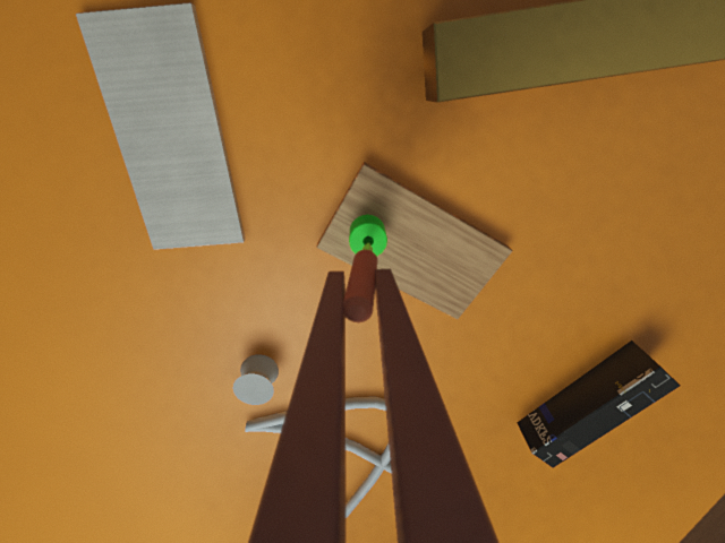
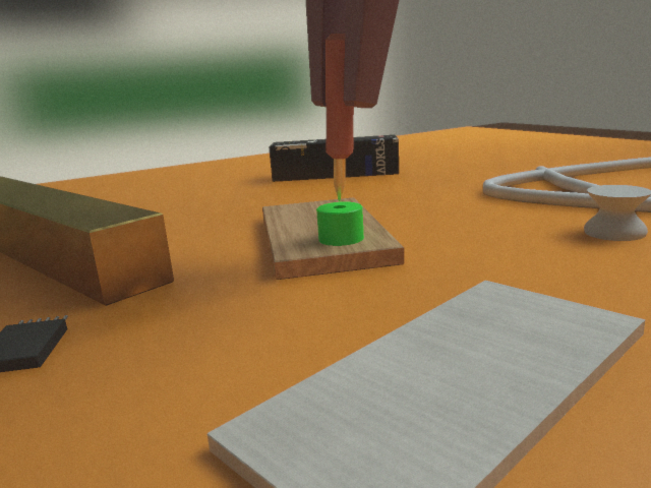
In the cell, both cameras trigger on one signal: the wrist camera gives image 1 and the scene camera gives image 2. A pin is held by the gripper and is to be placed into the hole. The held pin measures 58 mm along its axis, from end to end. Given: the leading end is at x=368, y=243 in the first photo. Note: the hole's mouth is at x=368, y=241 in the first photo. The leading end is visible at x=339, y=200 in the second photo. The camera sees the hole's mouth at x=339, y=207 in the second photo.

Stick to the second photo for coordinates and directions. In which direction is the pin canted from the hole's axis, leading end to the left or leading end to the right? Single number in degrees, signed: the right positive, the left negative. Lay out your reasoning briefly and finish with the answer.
Leading end at x=339, y=200
50 mm back along its center line: x=340, y=57
If it were straight, that would be at x=330, y=57
The difference has a component of 9.5 px to the right
At about 2.96 px/mm, that's 9.5 / 2.96 = 3.2 mm
Its back end leans asin(3.2 / 50) = 4° that way, so its leading end points to the left
Final answer: -4
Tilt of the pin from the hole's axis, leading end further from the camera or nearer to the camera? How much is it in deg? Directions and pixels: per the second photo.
further, 5°
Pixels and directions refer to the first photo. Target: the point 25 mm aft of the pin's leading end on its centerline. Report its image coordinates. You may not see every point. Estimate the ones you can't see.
x=364, y=267
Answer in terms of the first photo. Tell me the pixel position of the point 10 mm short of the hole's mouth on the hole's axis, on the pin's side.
x=369, y=249
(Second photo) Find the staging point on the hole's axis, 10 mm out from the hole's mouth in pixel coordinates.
x=337, y=180
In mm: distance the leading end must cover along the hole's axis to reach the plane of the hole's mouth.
2.3 mm
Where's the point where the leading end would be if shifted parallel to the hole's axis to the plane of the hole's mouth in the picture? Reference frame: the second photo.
x=339, y=206
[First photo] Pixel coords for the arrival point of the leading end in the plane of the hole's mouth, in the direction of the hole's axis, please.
x=368, y=241
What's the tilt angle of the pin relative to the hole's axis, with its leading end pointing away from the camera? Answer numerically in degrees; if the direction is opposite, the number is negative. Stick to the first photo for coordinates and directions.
1
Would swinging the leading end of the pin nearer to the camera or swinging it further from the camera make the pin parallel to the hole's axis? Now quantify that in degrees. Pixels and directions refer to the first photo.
nearer, 1°
